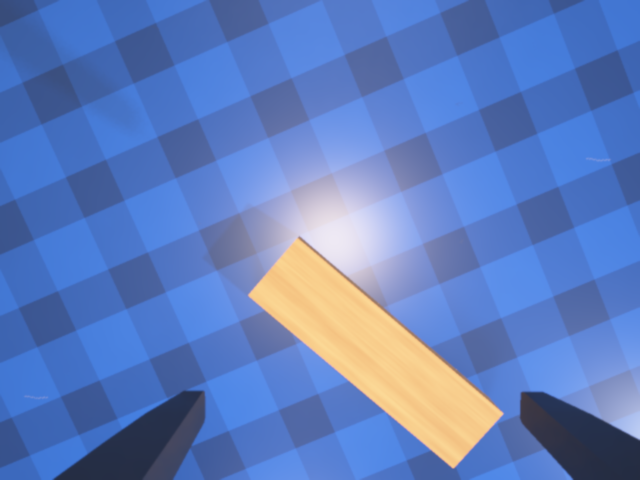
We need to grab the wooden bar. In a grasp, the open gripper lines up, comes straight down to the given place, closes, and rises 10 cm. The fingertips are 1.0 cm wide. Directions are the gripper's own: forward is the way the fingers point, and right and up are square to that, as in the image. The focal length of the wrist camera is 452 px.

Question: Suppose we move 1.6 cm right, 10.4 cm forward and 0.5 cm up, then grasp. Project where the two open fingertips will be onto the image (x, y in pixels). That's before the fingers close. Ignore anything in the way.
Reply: (284, 314) and (466, 314)

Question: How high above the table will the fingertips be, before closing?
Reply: 1.3 cm

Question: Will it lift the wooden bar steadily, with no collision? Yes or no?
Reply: No

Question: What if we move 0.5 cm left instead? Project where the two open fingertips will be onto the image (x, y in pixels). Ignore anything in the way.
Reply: (189, 404) and (503, 405)

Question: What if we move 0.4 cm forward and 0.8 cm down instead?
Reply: (208, 422) and (514, 423)

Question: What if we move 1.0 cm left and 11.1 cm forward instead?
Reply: (239, 319) and (415, 319)

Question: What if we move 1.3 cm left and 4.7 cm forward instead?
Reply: (204, 356) and (441, 357)

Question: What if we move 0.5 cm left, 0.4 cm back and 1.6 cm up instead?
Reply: (183, 360) and (509, 360)

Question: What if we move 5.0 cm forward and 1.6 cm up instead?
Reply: (235, 316) and (469, 316)

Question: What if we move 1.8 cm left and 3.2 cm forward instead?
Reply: (179, 368) and (435, 369)

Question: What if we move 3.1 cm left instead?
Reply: (108, 404) and (422, 404)
